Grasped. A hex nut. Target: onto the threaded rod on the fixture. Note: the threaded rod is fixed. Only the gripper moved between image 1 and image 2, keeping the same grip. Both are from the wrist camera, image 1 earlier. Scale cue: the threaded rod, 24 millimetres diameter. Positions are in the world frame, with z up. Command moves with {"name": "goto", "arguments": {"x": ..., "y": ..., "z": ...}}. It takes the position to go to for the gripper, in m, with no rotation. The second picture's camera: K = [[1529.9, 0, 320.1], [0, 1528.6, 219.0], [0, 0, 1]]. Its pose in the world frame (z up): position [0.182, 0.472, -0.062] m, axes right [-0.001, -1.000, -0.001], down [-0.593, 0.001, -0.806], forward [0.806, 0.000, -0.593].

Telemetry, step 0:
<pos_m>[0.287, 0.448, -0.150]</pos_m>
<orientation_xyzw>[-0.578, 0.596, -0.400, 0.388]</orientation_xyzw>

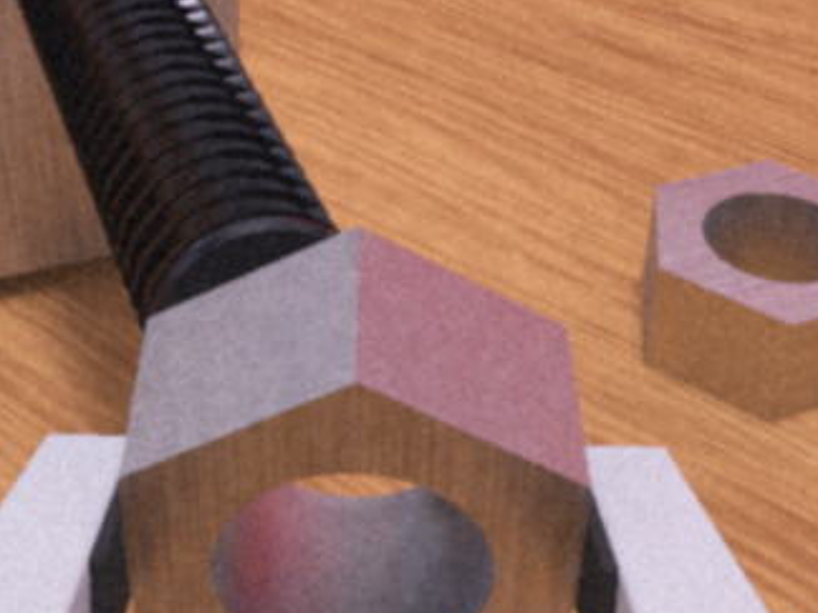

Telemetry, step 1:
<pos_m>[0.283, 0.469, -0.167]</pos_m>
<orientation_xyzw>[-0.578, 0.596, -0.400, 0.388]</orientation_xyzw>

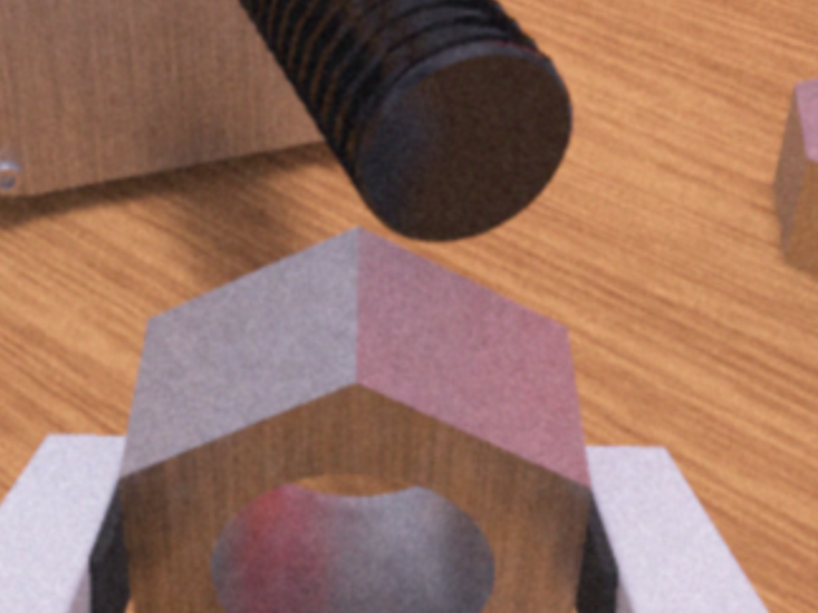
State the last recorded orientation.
[-0.578, 0.596, -0.400, 0.388]
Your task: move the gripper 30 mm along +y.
{"name": "goto", "arguments": {"x": 0.283, "y": 0.499, "z": -0.167}}
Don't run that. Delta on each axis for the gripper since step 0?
[-0.004, 0.021, -0.017]
